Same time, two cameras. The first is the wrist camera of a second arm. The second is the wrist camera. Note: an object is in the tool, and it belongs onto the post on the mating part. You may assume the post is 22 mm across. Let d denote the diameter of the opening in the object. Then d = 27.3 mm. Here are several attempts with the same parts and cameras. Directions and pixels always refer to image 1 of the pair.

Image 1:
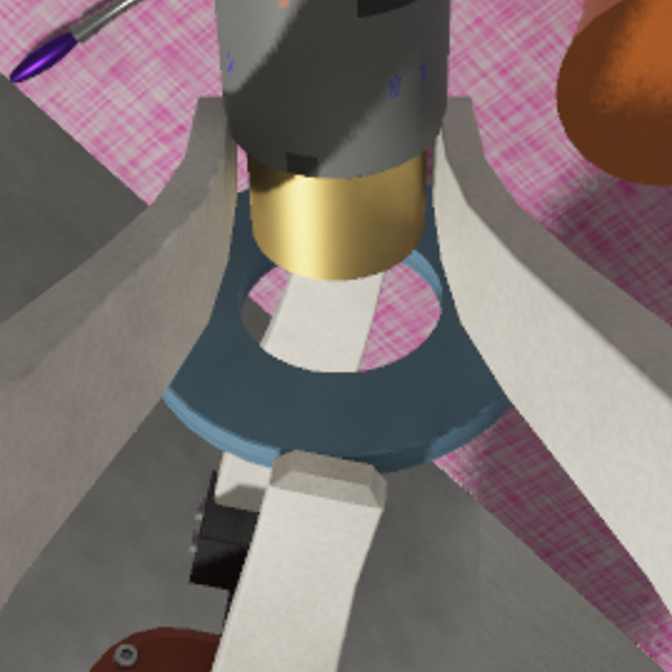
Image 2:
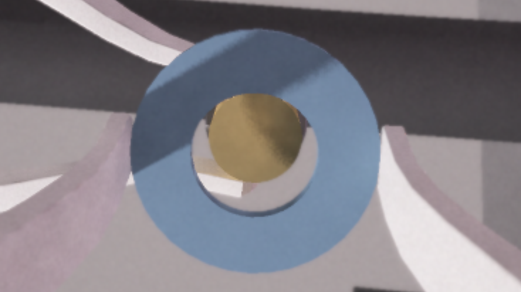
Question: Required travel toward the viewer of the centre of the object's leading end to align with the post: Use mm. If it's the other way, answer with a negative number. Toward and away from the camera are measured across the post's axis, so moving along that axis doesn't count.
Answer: 0.0
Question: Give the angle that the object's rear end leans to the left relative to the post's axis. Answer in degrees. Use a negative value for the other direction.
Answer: 0

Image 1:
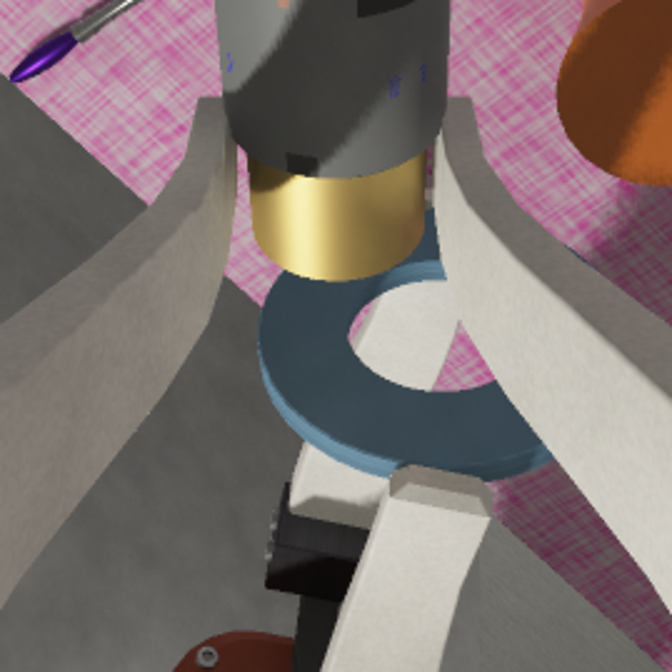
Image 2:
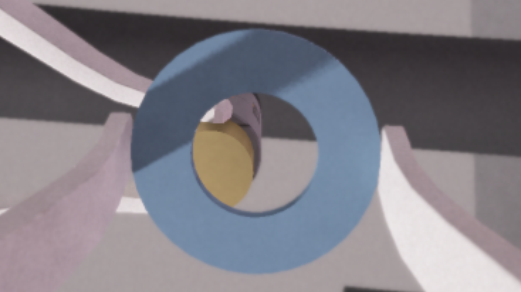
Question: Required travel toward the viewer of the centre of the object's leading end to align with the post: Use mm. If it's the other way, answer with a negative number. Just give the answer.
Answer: 10.2
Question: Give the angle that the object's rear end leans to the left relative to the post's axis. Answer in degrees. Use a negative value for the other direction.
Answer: -1

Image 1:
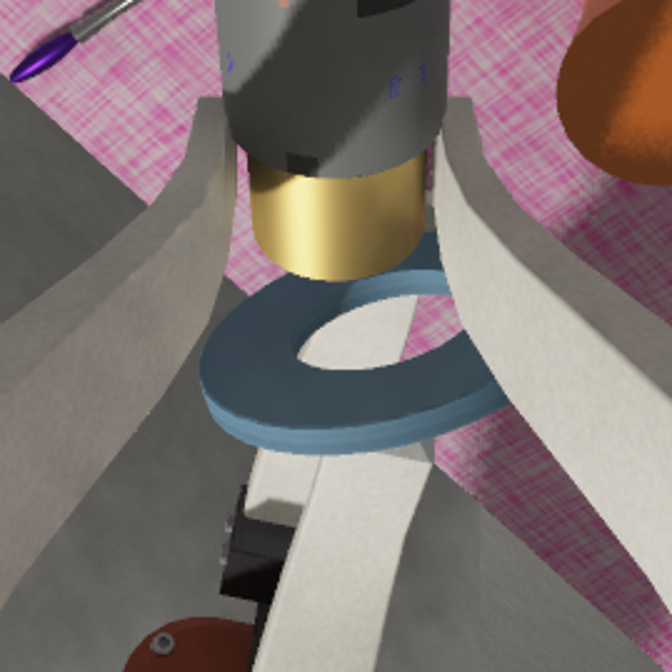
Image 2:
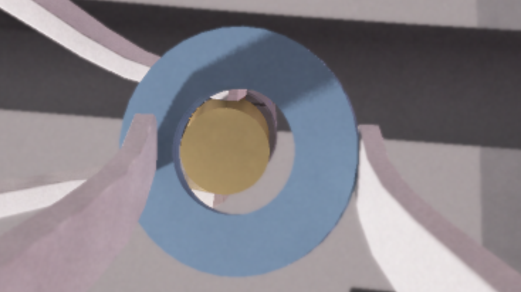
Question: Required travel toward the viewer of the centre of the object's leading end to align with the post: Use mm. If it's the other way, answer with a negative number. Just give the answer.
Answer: 3.1
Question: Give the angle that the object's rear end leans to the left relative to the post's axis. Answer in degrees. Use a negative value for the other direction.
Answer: -13

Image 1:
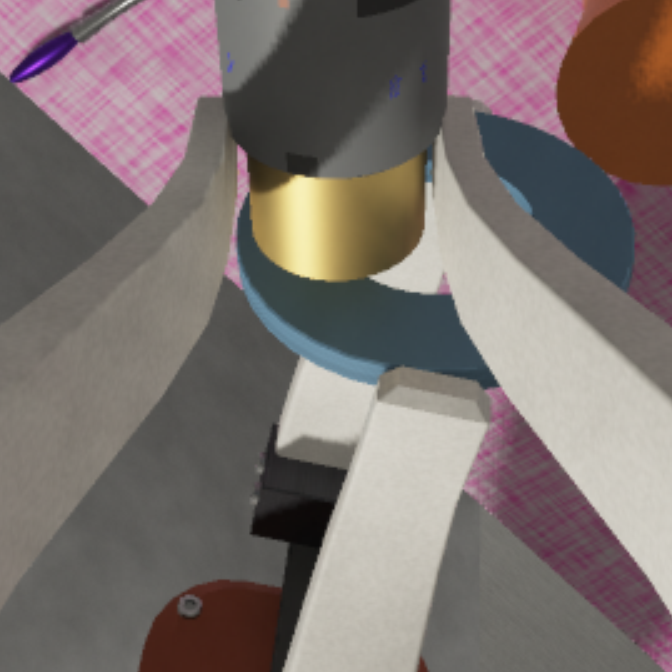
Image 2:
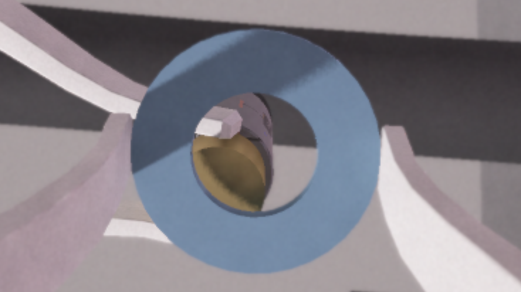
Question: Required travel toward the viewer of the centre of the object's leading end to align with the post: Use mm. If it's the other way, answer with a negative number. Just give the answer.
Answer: 7.4
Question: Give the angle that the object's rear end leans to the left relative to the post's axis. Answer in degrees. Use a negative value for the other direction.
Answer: -1

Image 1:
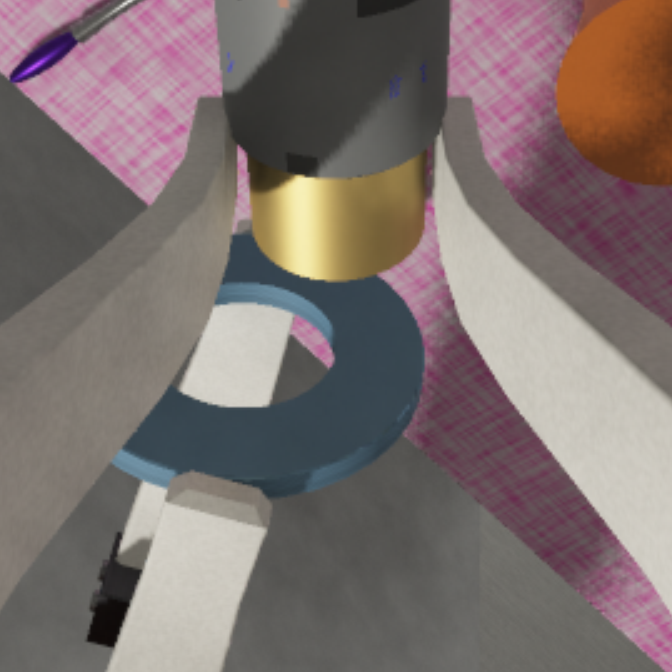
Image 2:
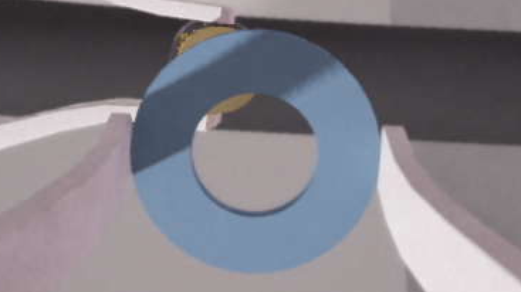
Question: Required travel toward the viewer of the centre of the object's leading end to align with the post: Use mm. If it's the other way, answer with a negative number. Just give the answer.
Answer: 9.3
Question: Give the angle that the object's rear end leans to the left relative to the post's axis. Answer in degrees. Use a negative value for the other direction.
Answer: 5

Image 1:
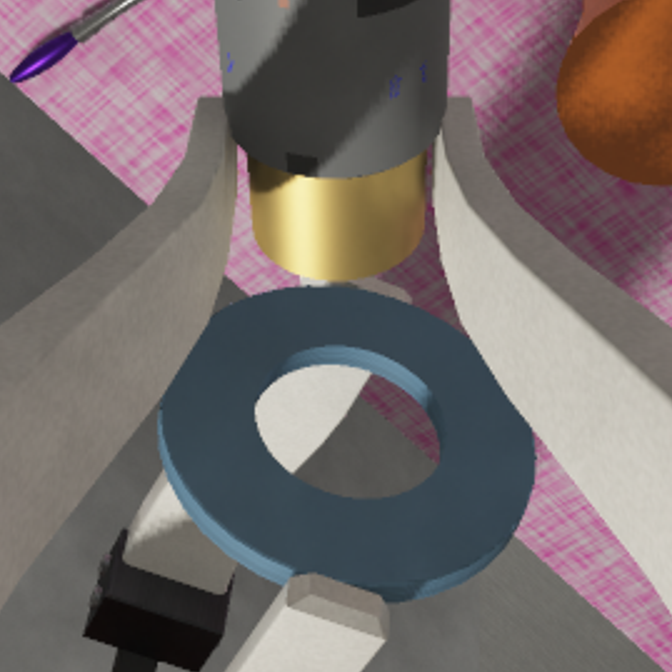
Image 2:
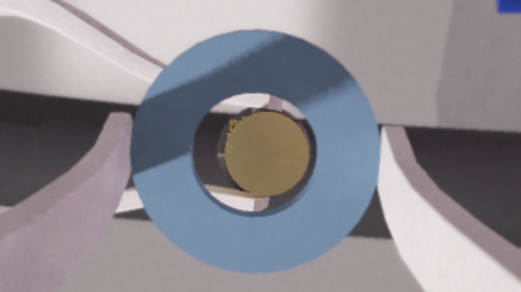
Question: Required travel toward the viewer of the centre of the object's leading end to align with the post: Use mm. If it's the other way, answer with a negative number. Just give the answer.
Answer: -4.4
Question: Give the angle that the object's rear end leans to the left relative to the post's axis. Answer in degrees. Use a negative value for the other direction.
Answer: 12
